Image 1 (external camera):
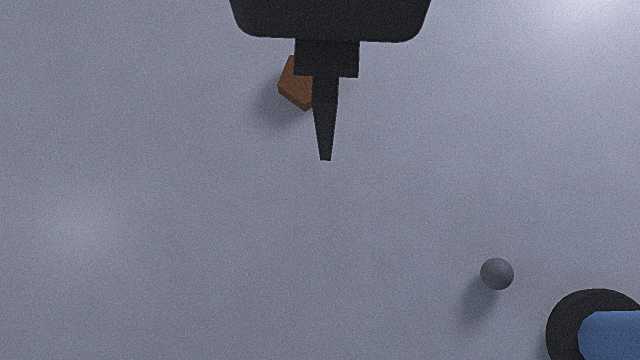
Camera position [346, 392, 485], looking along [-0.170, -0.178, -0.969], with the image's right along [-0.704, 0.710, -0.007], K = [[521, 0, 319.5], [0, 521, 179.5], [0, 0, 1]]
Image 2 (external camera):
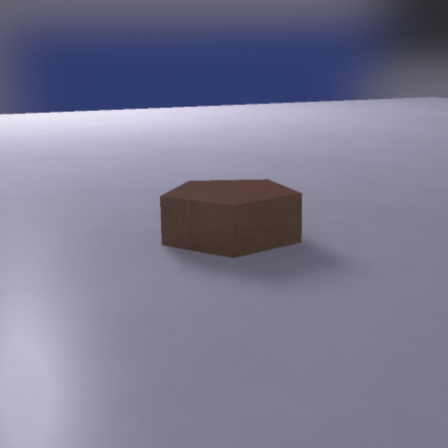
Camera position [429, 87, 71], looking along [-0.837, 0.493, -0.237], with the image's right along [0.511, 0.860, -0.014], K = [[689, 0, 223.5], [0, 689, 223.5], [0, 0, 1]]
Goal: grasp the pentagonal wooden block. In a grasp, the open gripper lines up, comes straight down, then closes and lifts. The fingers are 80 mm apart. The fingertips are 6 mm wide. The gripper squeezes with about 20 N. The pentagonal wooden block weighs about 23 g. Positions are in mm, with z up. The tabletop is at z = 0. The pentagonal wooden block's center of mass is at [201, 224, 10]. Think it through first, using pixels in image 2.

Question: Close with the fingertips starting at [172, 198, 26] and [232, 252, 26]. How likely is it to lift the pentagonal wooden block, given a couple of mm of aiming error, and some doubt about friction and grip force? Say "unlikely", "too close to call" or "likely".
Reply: Open fingertips: [139, 169] and [336, 176]
Their height above the table: 26 mm
Way in: clear.
Between the pads: nothing. They close 7 mm short of it.
Answer: unlikely
